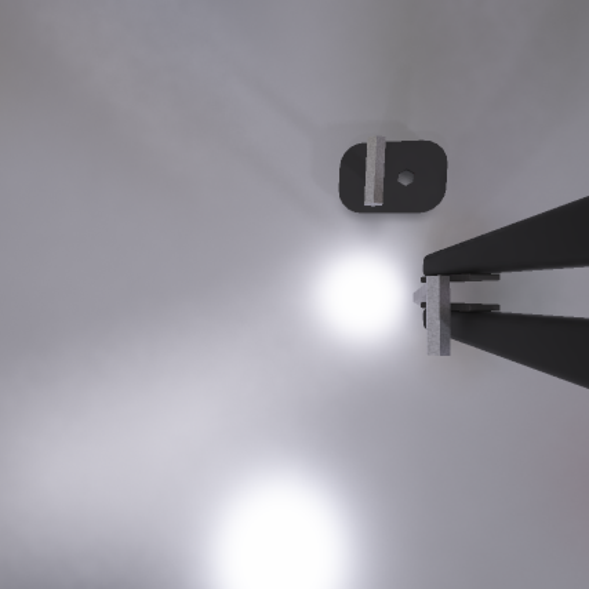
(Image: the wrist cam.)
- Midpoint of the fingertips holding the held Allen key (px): (433, 292)

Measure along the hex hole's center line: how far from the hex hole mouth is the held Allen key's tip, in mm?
Hard to tell from nearly end-on: about 6 to 26 mm. A side view would settle it.
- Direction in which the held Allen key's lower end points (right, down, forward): [0.31, 0.06, 0.95]
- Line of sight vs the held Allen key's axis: 6°
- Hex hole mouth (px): (406, 177)

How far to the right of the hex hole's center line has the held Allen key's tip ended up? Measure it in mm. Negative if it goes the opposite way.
3.2

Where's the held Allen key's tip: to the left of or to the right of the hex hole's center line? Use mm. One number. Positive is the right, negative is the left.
3.2
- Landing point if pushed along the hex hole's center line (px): (416, 297)
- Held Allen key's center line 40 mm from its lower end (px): (436, 288)

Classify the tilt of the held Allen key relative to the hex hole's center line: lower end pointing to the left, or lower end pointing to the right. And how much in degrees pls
Right, 1°
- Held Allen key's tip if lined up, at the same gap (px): (409, 168)
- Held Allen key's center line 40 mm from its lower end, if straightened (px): (440, 299)

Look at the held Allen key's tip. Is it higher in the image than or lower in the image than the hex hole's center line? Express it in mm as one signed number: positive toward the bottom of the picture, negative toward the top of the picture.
39.1

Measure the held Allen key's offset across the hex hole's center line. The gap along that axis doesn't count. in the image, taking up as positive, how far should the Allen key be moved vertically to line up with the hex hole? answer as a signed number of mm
+39.1 mm
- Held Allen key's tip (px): (421, 297)

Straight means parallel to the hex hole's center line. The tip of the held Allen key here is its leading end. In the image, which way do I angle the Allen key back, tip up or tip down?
Tip up

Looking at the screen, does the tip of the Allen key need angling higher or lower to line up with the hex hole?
Higher
